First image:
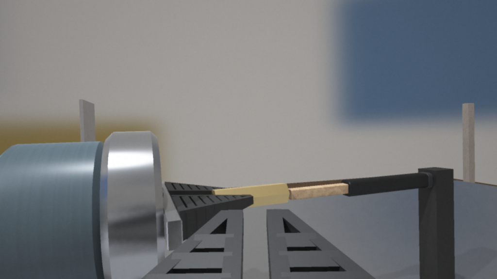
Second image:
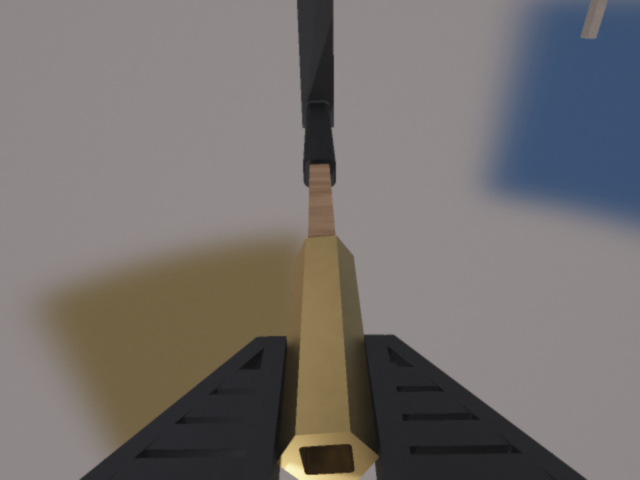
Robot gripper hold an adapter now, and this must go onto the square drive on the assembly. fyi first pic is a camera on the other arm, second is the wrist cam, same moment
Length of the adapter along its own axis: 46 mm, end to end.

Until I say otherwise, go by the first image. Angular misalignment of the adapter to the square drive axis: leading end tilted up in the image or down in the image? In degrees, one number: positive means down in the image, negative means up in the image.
0
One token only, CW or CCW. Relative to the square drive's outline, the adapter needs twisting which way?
CW
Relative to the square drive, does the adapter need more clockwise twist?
Yes.
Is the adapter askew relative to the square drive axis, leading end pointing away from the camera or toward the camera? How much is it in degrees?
Away, 1 degree
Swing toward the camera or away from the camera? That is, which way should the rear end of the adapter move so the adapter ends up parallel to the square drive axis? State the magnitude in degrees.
Away, 1 degree
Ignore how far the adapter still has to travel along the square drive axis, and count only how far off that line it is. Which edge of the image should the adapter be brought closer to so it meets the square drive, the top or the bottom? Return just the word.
bottom
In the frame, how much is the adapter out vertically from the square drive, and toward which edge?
1 mm, toward the top edge
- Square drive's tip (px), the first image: [289, 194]
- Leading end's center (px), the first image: [285, 192]
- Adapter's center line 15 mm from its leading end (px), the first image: [263, 194]
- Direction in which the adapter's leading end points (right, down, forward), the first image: [0.94, -0.04, 0.35]
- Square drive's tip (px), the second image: [321, 246]
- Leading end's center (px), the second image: [323, 257]
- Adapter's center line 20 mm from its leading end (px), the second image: [324, 319]
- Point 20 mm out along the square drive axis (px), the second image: [323, 304]
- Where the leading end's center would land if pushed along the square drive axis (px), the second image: [323, 251]
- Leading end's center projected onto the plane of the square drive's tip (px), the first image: [288, 192]
